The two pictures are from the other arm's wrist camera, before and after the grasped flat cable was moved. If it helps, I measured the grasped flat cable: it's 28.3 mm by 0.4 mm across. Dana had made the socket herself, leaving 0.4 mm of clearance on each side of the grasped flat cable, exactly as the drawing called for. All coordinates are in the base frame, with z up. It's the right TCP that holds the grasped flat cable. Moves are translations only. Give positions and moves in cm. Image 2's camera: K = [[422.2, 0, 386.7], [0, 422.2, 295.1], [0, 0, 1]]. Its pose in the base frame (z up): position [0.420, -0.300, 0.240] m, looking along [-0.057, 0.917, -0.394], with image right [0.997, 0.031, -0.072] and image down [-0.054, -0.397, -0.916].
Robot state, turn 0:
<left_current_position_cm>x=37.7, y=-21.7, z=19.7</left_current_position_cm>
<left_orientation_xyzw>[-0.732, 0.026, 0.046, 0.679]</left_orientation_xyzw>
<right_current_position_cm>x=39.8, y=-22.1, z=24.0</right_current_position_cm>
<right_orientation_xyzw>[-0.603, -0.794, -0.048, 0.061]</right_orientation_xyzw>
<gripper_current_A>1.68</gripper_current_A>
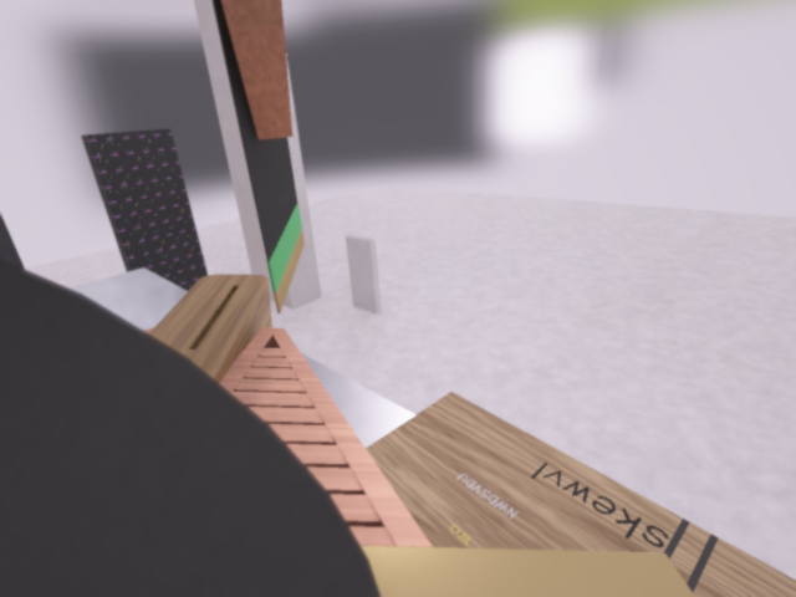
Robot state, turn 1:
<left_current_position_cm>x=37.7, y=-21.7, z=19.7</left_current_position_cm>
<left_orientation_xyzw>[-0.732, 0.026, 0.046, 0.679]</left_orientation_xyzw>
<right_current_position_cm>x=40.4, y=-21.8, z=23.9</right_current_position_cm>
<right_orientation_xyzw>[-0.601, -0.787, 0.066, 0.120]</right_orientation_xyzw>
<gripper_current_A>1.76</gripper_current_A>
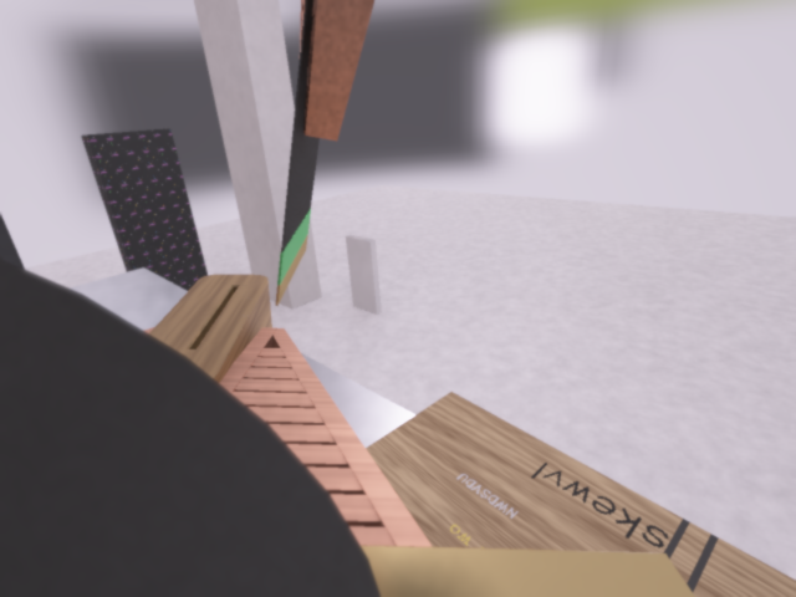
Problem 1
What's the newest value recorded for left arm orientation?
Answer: [-0.732, 0.026, 0.046, 0.679]
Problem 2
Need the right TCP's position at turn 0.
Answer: x=39.8, y=-22.1, z=24.0
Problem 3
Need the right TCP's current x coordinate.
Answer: 40.4 cm
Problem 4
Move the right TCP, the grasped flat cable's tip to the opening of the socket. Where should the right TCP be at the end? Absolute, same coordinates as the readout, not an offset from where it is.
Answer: x=38.7, y=-21.8, z=23.1
